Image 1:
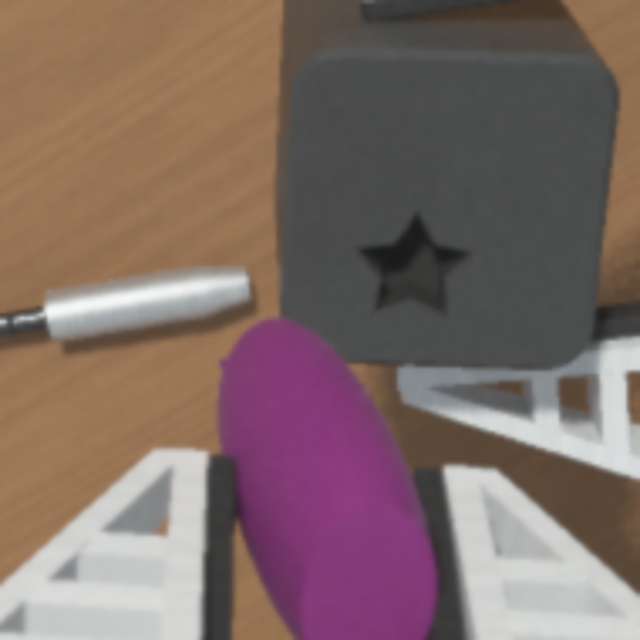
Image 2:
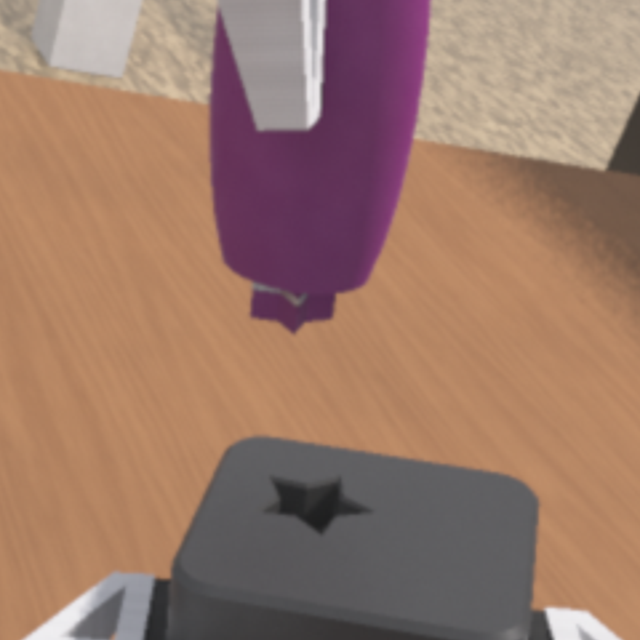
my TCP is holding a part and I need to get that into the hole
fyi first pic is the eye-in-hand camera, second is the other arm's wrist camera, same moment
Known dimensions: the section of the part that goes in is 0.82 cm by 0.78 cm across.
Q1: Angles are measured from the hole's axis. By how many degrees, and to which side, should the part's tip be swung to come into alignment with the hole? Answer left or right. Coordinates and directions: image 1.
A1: 10 degrees, right
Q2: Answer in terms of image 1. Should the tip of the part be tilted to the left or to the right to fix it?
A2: The tip should be tilted to the right.
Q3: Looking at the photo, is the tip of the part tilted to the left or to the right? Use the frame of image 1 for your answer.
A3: To the left.
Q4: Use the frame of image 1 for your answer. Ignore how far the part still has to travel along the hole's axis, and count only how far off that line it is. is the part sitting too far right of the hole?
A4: no
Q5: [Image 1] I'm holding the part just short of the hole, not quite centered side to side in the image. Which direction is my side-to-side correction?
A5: Rightward.
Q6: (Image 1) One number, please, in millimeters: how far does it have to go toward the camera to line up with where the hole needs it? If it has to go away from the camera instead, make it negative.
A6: +3.3 mm
